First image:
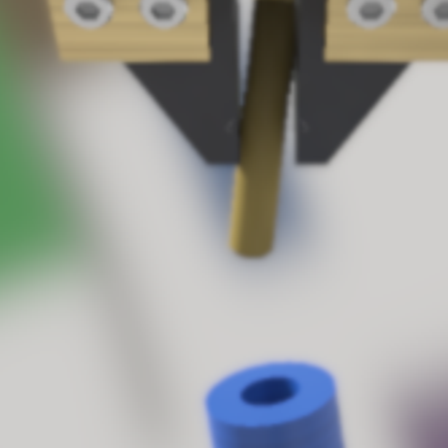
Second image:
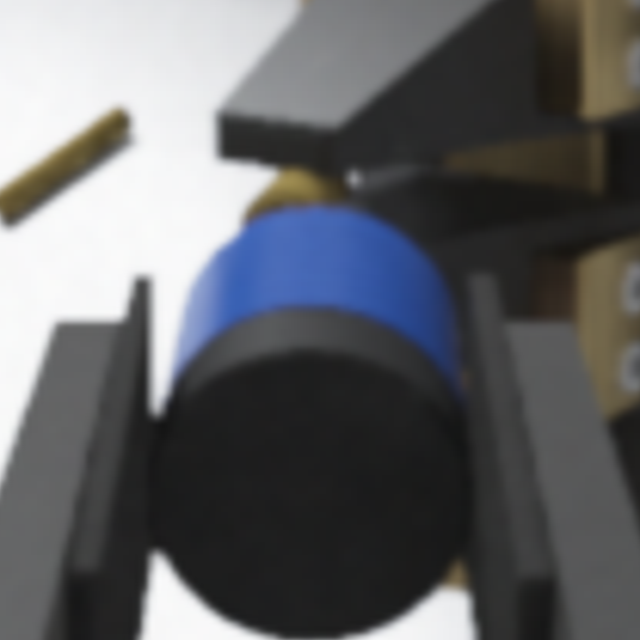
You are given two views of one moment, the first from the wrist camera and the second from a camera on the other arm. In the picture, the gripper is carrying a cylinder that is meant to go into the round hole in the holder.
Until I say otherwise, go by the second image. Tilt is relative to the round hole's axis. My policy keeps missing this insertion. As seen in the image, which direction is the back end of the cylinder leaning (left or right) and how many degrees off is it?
Right, 4 degrees
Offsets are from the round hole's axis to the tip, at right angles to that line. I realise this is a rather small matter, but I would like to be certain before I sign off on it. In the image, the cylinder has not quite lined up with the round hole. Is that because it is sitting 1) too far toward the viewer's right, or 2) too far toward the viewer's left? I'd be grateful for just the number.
2
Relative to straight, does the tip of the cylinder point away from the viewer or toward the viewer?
toward
